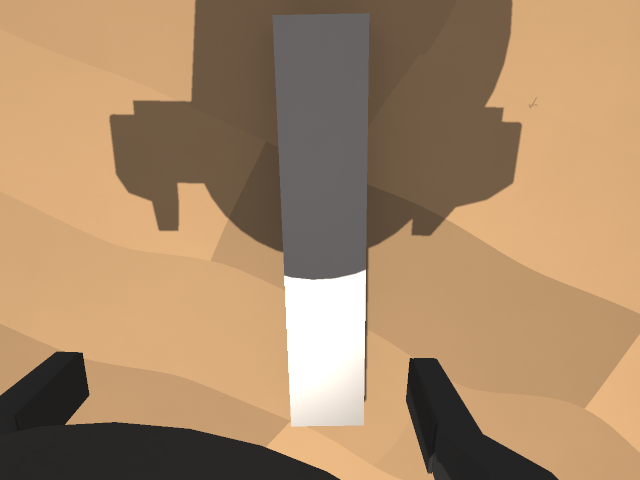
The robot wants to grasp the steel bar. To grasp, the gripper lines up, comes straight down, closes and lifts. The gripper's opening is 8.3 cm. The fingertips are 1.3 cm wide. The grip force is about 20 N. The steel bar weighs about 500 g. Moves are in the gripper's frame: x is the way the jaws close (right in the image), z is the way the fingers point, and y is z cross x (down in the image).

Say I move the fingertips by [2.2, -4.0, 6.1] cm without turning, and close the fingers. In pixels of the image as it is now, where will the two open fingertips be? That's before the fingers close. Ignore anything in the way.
[219, 185] and [441, 190]

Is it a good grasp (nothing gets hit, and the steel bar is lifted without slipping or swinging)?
Yes.

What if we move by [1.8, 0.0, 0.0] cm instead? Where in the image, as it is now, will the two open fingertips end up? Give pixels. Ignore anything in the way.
[156, 375] and [477, 380]

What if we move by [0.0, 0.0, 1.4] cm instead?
[112, 345] and [398, 351]

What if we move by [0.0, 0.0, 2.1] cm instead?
[124, 332] and [393, 337]
